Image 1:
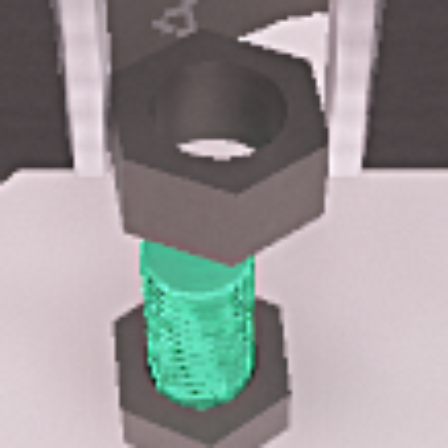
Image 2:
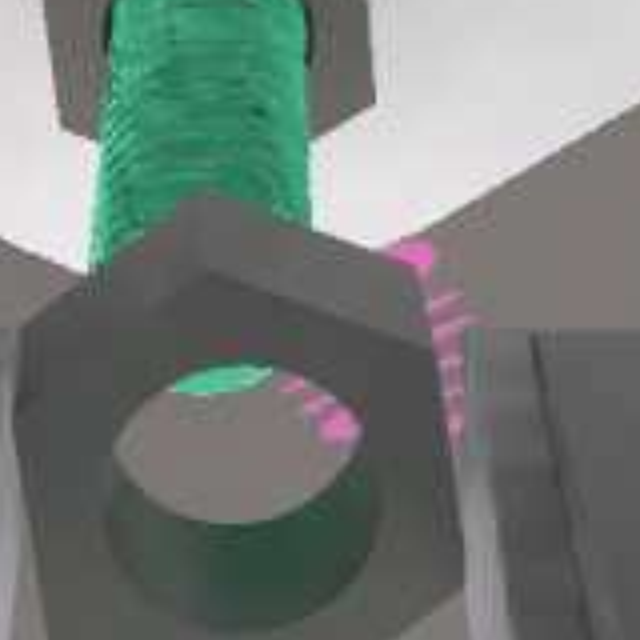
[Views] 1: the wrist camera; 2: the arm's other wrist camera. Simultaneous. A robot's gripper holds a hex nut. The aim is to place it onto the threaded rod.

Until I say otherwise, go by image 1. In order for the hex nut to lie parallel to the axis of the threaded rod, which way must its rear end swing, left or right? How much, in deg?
3° left

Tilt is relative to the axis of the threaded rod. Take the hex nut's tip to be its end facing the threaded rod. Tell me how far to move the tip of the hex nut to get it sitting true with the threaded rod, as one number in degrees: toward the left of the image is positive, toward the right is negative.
-3°

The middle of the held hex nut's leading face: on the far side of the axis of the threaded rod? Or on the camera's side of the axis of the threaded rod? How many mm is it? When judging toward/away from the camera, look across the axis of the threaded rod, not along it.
1 mm to the far side

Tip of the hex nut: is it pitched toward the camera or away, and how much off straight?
Toward, 13°

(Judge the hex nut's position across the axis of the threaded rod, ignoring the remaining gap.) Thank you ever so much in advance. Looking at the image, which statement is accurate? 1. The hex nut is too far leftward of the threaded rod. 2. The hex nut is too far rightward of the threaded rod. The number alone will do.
2
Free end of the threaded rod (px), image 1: [197, 245]
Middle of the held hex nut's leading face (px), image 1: [214, 186]
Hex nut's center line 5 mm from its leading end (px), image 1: [218, 110]
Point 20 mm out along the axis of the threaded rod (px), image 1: [188, 5]
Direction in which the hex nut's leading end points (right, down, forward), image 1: [-0.04, 0.59, 0.81]
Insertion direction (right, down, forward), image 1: [0.01, 0.39, 0.92]
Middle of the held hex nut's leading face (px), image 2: [234, 399]
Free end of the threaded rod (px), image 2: [199, 305]
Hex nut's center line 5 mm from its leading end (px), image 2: [241, 499]
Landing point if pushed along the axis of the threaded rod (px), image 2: [235, 283]
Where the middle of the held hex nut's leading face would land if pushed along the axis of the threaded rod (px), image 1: [215, 233]
